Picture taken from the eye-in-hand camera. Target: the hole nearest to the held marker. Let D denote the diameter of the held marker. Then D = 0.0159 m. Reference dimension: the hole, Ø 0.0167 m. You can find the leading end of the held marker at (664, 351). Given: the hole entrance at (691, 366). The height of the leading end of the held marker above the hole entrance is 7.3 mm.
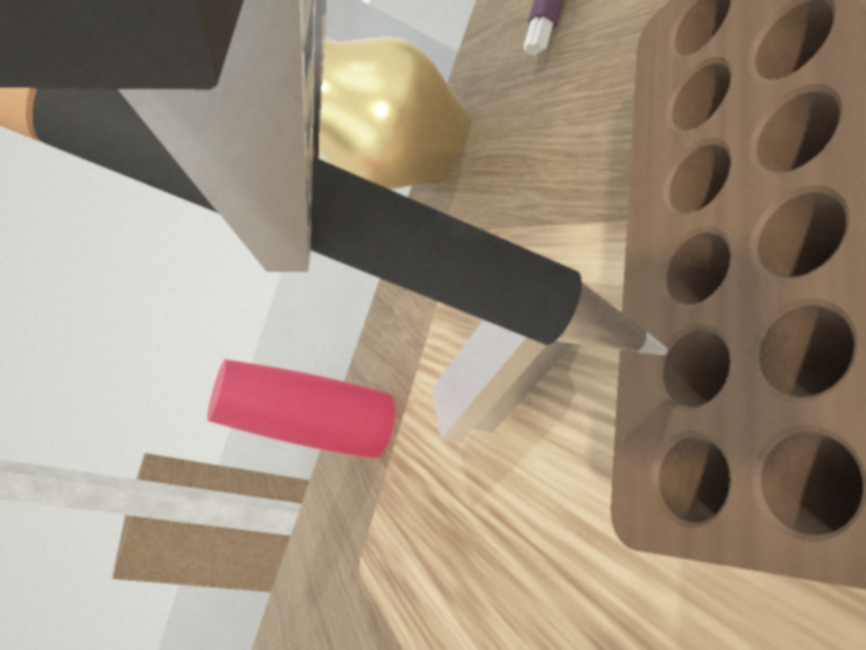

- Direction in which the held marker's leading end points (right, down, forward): [0.91, 0.36, 0.19]
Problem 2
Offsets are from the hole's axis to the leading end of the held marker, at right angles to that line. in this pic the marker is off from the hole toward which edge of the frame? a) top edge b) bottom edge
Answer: a
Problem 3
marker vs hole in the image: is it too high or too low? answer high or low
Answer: high
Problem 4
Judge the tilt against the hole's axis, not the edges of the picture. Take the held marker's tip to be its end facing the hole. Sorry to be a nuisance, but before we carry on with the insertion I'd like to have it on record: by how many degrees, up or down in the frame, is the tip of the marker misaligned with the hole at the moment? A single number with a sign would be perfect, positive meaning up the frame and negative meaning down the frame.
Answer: -3°
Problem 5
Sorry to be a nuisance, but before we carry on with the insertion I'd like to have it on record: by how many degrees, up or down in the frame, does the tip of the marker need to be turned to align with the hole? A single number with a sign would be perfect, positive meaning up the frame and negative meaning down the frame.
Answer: +3°
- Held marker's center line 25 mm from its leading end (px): (558, 307)
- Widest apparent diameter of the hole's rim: 80 px
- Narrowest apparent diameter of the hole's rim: 64 px
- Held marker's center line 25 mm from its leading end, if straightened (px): (570, 318)
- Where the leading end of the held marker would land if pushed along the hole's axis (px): (689, 360)
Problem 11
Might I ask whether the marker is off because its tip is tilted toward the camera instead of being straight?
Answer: Yes
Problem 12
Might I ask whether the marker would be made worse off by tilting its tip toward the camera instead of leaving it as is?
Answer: Yes
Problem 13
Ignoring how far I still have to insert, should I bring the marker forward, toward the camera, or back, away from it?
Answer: I should bring it forward.
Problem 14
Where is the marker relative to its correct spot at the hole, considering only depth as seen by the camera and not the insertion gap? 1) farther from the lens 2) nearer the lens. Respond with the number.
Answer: 1
